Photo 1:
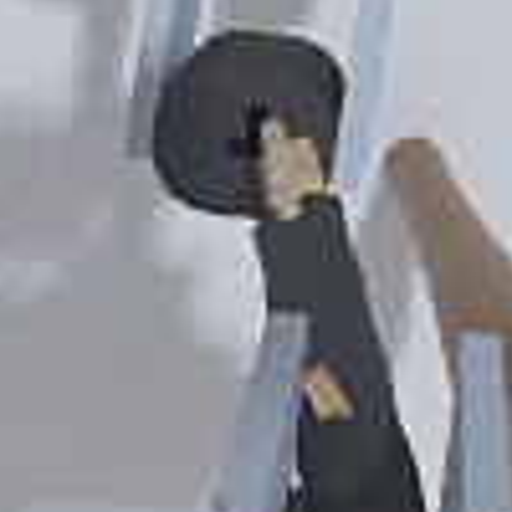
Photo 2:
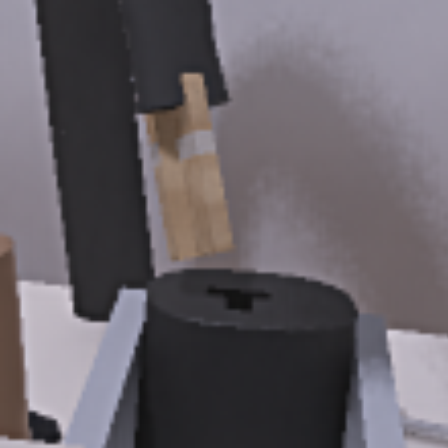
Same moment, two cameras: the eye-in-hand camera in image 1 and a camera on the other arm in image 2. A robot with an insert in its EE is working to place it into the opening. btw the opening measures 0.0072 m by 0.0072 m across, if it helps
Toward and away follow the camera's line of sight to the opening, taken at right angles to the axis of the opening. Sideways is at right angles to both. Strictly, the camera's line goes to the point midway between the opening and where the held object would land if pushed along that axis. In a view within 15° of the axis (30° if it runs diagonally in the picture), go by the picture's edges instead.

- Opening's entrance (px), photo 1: (255, 132)
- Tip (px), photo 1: (279, 139)
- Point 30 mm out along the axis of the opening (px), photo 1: (214, 217)
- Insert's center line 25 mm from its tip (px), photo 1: (309, 269)
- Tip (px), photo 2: (210, 254)
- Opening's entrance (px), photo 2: (239, 299)
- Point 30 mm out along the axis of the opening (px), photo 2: (265, 22)
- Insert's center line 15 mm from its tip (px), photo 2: (186, 116)
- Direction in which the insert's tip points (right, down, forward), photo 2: [0.18, 0.98, -0.12]
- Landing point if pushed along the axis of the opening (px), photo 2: (206, 300)
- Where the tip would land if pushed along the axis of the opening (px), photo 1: (284, 127)
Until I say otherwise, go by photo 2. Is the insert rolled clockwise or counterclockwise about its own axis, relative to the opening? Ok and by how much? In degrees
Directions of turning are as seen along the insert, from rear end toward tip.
28° counterclockwise
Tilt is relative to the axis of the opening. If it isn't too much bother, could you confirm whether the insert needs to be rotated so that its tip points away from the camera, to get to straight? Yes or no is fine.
Yes
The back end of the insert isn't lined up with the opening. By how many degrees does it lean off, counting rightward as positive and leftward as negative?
-16°
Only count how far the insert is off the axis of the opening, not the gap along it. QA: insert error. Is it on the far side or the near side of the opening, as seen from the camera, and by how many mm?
Near side, 1 mm
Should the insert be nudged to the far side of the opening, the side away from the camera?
Yes
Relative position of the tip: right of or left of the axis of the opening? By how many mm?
3 mm left
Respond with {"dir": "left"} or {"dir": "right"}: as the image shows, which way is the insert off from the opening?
{"dir": "left"}
